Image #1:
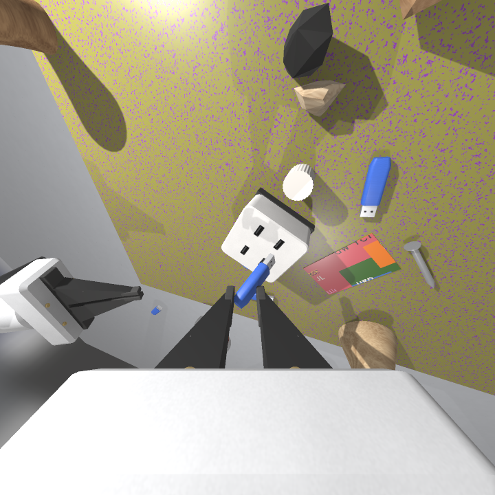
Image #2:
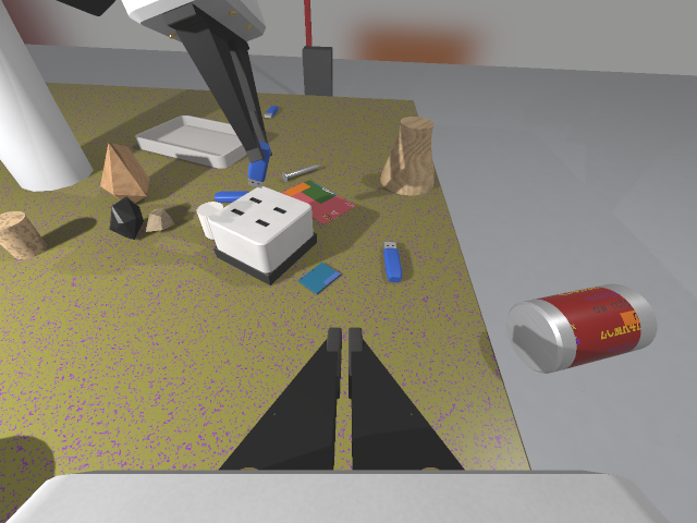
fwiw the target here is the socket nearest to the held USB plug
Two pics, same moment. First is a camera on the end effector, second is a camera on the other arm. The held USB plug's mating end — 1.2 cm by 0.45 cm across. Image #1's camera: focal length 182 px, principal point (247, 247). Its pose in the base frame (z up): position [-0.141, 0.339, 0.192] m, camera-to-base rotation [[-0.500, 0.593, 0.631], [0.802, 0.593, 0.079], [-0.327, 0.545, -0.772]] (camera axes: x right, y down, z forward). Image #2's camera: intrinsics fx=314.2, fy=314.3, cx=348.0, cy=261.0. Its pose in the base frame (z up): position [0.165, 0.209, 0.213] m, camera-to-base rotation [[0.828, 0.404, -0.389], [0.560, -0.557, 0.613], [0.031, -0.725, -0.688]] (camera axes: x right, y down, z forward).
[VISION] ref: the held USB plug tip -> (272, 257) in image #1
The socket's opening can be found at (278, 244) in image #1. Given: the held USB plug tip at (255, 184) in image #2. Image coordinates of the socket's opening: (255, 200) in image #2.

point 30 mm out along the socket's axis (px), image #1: (271, 264)
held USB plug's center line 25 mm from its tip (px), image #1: (256, 279)
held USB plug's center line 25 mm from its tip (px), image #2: (258, 167)
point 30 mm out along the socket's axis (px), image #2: (249, 171)
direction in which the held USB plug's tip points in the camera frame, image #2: [-0.35, 0.39, 0.85]
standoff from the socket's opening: 17.7 mm
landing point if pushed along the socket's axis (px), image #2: (258, 201)
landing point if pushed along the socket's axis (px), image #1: (276, 247)

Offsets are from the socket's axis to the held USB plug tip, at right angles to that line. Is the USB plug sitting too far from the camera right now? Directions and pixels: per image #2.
No

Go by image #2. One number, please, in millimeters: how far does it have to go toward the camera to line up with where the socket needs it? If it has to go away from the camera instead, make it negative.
-2.6 mm

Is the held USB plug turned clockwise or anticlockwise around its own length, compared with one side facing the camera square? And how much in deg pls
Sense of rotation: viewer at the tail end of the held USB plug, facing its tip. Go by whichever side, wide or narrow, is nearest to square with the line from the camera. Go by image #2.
Can't tell exactly from this view: somewhere between 34° clockwise and 4° anticlockwise. I'd look again from closer, or from another side.

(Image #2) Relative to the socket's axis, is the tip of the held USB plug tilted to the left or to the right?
left

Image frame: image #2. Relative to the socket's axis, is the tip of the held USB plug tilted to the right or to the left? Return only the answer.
left

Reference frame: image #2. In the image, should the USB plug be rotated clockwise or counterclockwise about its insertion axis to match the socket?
clockwise

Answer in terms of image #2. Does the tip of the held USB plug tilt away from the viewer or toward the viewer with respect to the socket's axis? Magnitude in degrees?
away, 26°

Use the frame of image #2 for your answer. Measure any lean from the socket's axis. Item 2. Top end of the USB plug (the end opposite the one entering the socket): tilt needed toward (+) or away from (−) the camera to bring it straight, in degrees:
-26°
